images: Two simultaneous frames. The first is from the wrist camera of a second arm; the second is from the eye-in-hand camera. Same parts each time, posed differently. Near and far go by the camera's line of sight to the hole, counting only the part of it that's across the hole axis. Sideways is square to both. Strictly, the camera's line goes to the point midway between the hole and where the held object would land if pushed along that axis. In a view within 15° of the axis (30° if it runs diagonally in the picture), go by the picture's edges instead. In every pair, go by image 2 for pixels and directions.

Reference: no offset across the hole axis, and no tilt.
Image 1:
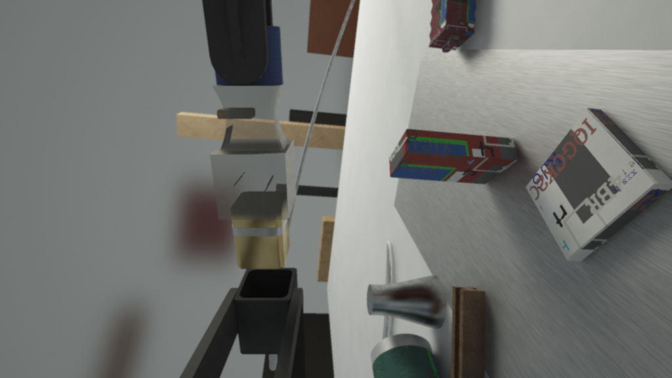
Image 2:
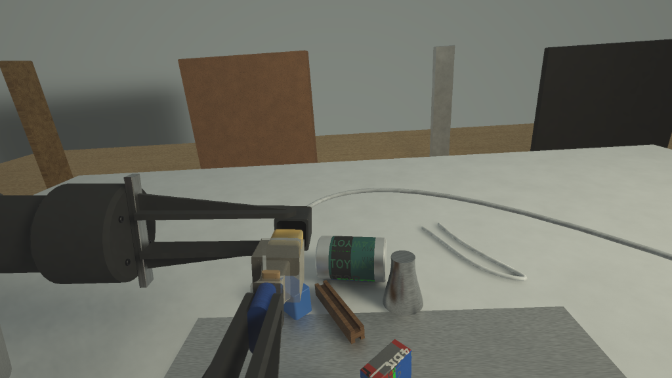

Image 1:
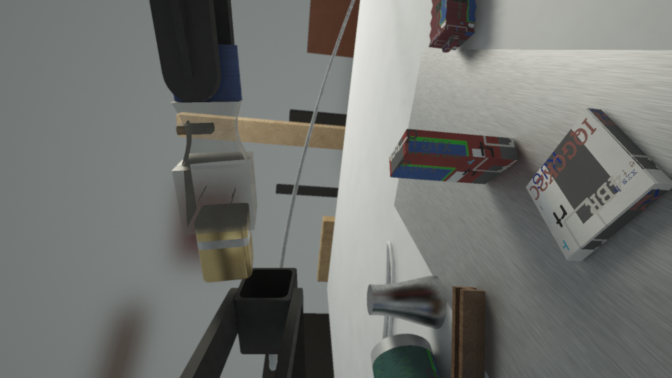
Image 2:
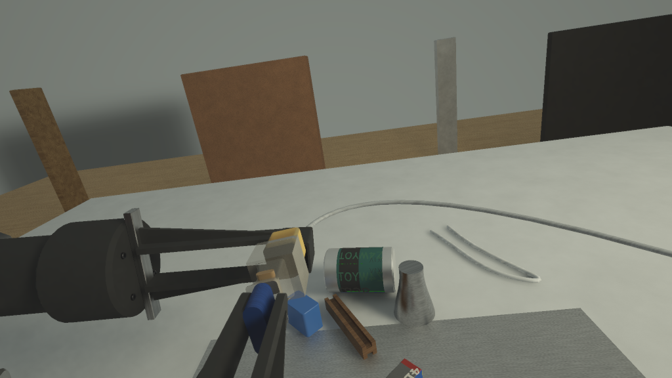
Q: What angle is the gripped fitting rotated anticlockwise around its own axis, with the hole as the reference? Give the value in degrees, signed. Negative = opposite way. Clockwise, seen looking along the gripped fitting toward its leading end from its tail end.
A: 10

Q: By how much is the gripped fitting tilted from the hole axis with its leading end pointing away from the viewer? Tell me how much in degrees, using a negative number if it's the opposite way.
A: 0
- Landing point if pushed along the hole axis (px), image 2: [290, 237]

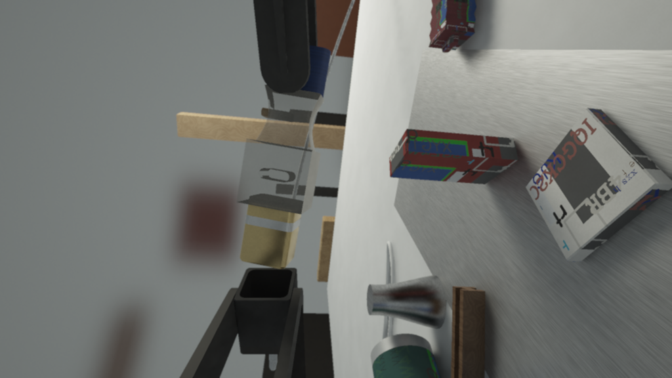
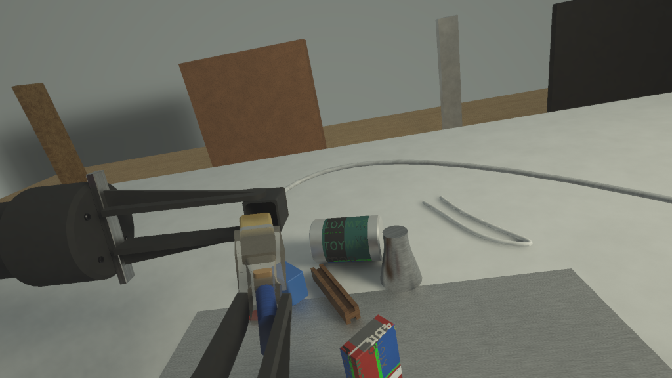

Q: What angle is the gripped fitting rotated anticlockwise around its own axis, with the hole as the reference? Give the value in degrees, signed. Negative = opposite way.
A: -6

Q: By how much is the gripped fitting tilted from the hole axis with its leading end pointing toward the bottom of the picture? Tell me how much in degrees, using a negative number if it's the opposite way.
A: -8
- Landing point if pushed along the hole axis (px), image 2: [260, 219]

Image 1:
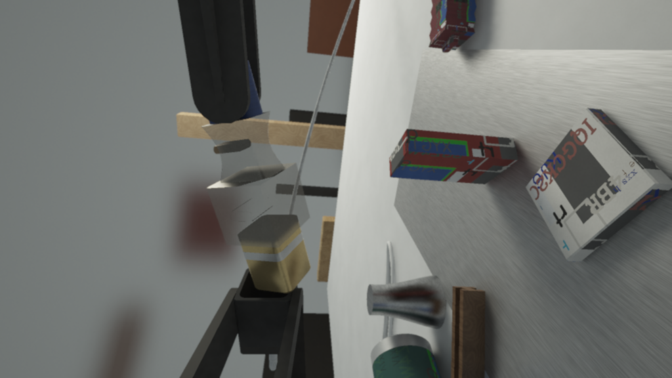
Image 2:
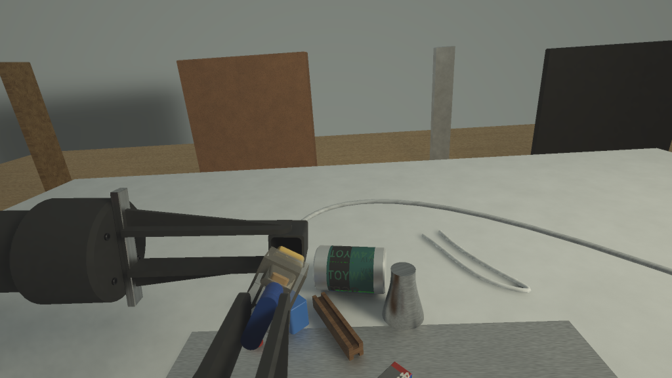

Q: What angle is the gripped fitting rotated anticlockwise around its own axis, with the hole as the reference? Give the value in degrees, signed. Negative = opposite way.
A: -25

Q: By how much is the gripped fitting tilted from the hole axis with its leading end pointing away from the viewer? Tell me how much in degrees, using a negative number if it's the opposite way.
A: 12
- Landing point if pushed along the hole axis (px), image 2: [286, 261]

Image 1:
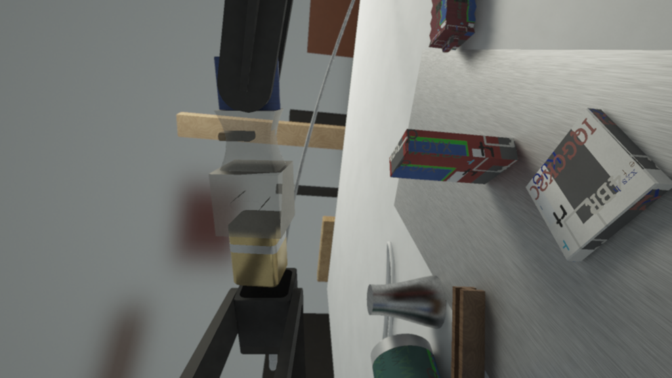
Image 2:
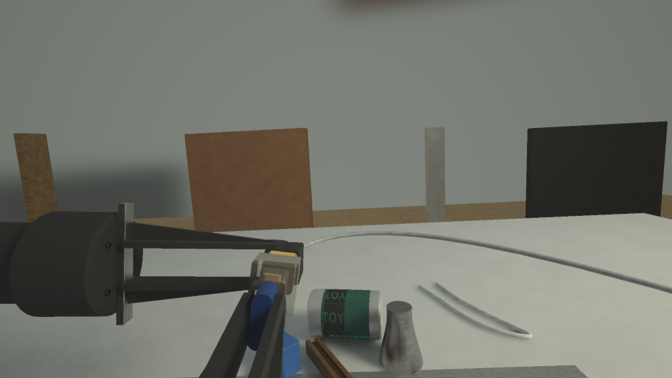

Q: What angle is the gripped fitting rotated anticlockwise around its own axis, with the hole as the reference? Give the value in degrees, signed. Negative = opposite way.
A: -6
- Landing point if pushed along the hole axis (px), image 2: [282, 264]

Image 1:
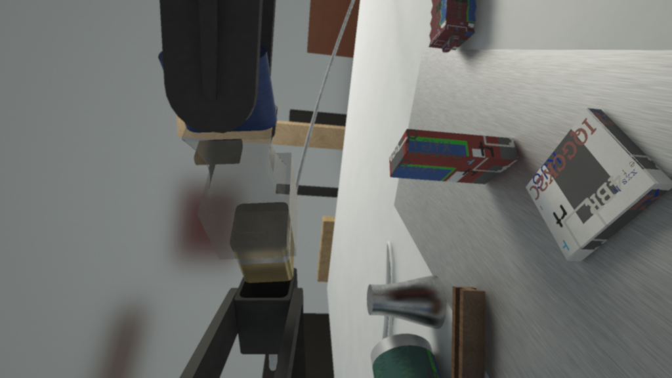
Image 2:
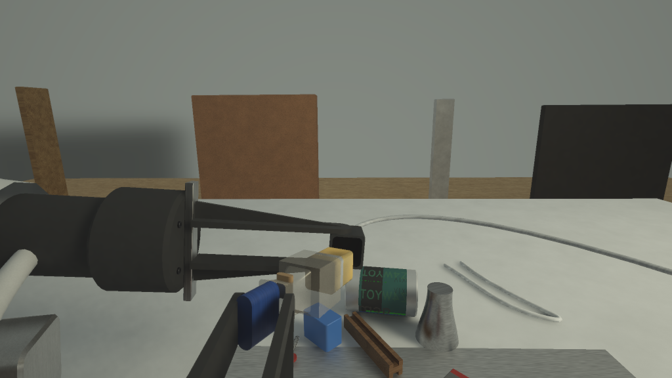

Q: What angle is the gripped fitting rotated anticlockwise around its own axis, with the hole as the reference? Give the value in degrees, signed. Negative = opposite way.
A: 3

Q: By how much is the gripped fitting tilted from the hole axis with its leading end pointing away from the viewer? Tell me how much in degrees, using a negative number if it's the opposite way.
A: 4
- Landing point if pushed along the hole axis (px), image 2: [339, 256]
